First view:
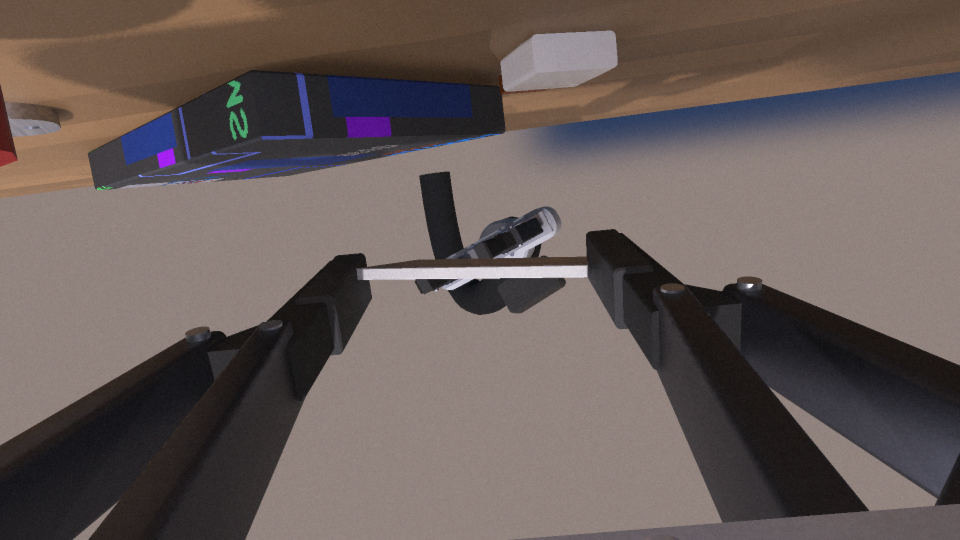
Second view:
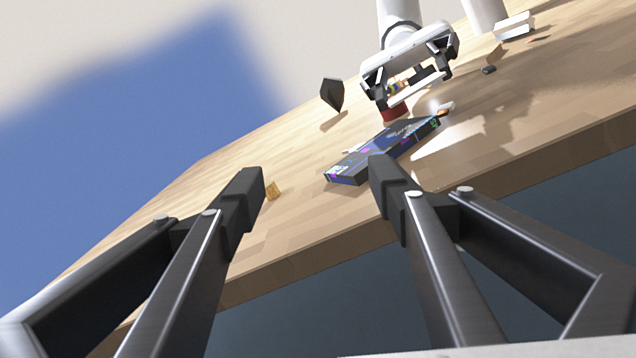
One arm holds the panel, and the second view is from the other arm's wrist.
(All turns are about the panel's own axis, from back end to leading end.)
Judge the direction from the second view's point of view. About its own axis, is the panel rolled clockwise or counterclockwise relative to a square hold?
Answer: Counterclockwise
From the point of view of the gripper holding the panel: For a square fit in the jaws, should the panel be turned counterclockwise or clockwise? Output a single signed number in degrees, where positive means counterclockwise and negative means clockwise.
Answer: 4
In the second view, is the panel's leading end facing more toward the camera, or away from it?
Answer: Toward
